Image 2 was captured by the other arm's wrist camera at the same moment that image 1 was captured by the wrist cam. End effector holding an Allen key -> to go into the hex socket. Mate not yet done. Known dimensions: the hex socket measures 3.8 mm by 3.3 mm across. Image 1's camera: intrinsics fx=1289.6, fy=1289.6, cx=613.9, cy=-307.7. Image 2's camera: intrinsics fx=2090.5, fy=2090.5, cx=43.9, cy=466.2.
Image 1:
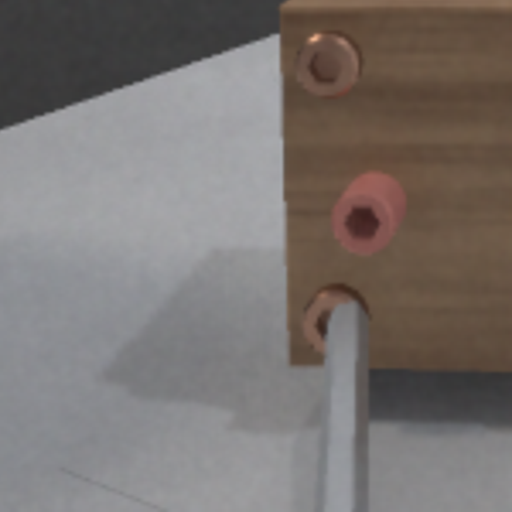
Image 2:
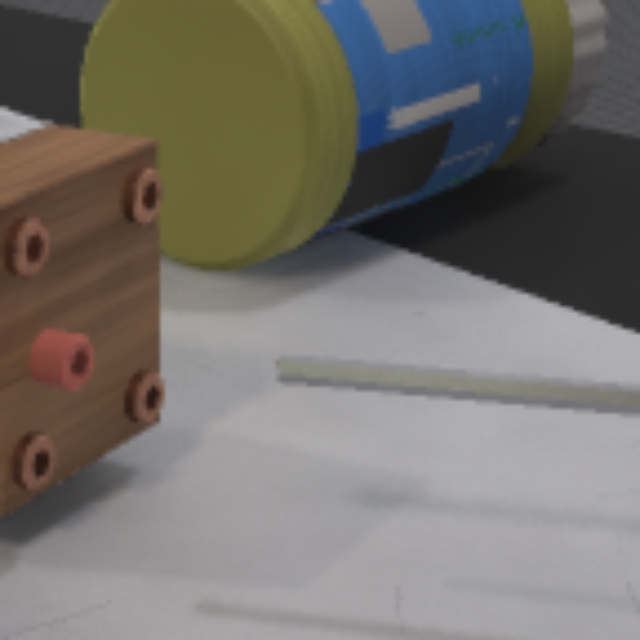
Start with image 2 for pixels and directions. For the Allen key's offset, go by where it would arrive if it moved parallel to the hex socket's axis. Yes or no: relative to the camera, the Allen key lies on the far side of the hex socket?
Yes
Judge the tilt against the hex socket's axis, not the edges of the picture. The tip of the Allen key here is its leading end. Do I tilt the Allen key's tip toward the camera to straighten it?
No.
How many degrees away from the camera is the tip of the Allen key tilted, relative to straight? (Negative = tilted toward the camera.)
-15°
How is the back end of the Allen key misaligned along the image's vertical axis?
Tilted up
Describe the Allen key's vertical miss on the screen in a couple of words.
Too far up
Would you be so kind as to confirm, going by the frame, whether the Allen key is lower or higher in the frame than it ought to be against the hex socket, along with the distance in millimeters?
Higher, 3.9 mm
